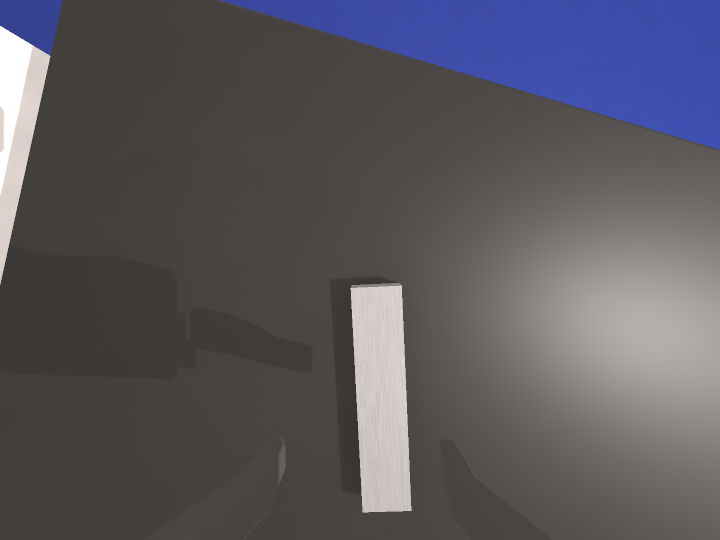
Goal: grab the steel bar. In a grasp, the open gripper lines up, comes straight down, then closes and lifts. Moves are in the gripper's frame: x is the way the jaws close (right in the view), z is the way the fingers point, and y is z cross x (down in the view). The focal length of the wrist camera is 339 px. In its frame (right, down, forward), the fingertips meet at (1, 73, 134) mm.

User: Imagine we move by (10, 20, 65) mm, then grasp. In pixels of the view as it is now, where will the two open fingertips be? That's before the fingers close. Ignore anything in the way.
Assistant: (329, 418) and (432, 422)

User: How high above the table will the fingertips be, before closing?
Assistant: 7 mm

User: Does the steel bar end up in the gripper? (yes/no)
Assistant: yes

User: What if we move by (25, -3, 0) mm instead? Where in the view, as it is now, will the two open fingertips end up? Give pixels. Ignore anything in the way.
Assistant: (348, 447) and (503, 453)

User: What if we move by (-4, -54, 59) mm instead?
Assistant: (305, 295) and (415, 299)

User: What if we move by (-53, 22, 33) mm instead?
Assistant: (195, 450) and (316, 455)

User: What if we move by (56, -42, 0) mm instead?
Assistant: (431, 354) and (591, 360)

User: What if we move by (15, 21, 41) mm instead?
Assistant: (332, 445) and (450, 450)

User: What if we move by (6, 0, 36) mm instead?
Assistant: (313, 409) and (435, 414)

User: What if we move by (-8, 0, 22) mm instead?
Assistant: (279, 422) and (411, 428)
